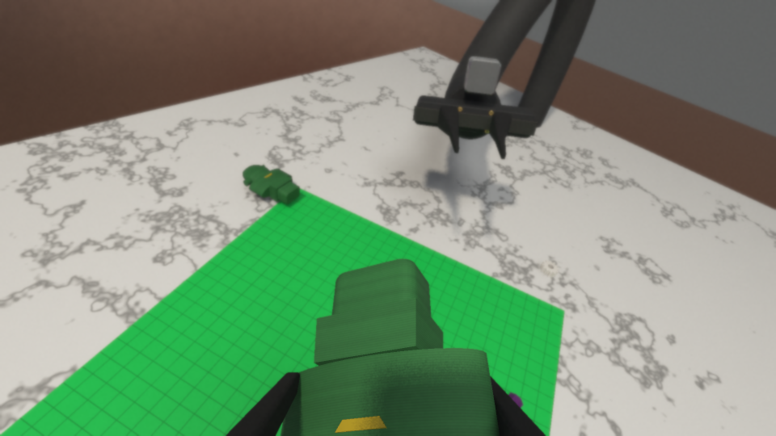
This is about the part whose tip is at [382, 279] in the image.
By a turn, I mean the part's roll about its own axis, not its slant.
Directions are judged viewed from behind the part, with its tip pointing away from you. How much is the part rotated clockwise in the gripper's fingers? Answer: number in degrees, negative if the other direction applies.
-24
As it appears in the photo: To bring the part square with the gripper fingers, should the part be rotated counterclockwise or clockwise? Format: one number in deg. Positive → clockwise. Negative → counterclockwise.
24
